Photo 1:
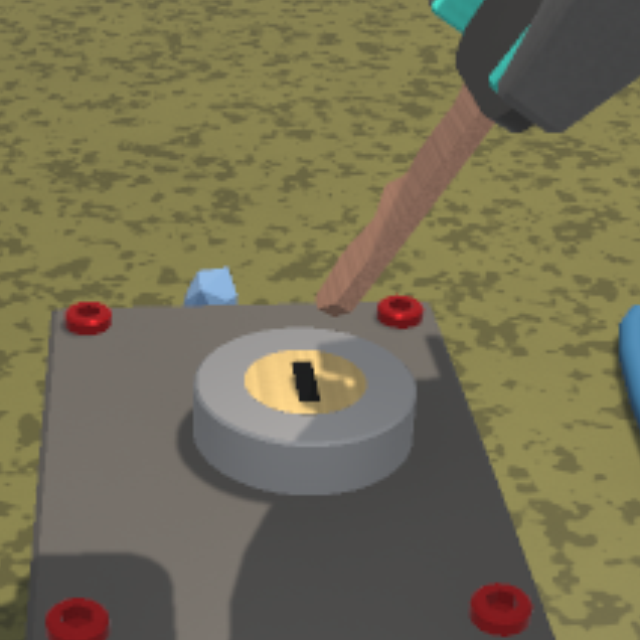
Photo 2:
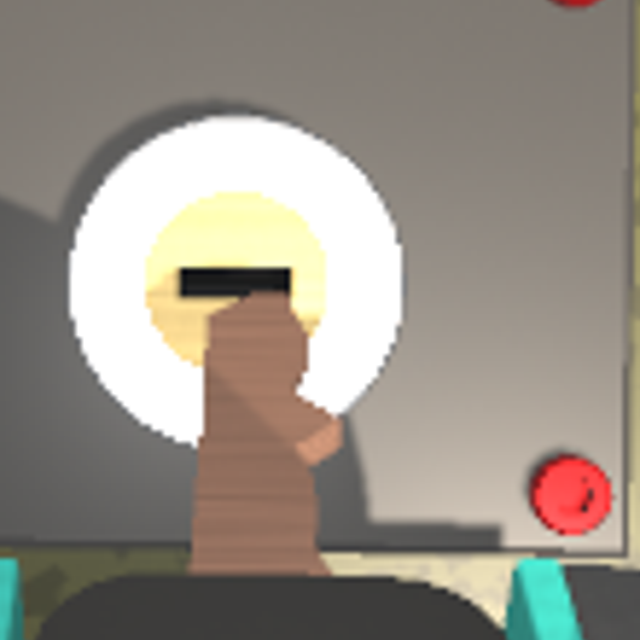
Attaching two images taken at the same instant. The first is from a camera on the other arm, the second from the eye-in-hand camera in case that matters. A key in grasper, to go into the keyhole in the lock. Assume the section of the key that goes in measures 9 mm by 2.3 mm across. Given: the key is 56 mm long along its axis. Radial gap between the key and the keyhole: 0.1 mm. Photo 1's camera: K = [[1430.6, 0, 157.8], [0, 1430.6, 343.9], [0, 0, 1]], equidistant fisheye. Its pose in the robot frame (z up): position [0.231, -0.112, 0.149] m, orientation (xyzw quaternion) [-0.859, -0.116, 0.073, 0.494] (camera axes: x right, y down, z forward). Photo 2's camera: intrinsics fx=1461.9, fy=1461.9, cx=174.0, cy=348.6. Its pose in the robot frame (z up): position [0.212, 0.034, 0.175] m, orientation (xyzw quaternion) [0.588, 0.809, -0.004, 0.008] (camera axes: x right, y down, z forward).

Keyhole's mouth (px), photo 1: (305, 381)
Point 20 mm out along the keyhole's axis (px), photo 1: (312, 232)
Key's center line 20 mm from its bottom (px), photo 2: (270, 470)
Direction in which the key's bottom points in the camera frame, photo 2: [0.05, -0.53, 0.85]
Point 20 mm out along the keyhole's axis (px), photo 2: (243, 271)
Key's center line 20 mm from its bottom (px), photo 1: (420, 178)
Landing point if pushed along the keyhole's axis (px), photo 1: (320, 371)
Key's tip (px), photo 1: (324, 307)
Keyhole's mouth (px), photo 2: (236, 283)
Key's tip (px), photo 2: (270, 308)

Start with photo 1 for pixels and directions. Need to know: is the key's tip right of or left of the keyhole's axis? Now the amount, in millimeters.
1.8 mm right

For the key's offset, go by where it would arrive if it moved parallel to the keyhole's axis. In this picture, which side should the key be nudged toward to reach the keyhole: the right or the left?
It should be nudged toward the left.
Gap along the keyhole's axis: 8.9 mm

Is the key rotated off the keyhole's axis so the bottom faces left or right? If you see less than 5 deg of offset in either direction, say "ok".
Left

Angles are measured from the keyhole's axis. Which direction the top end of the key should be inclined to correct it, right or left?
It should be inclined to the left.

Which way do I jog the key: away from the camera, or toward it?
toward
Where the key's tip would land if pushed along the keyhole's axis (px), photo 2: (264, 311)
